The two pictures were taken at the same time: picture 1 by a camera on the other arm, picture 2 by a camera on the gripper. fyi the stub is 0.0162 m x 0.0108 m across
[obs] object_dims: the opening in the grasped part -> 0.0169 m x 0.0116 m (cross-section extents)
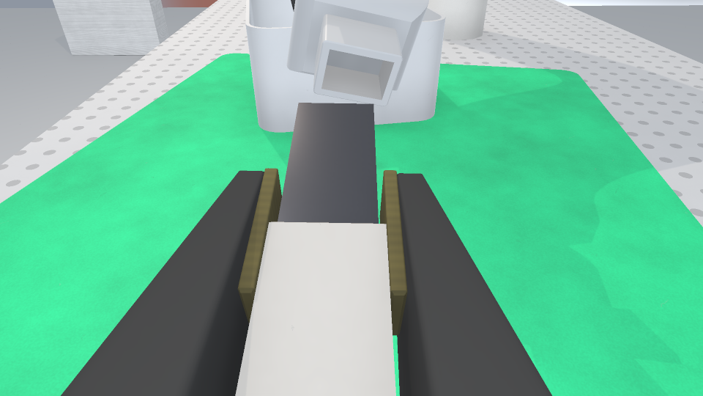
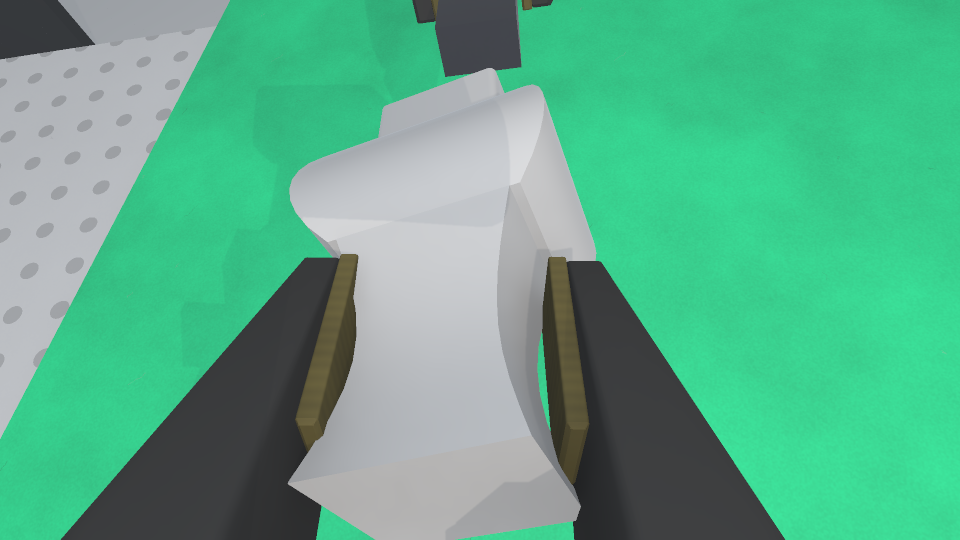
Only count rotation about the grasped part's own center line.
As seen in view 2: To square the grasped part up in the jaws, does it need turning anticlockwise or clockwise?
clockwise
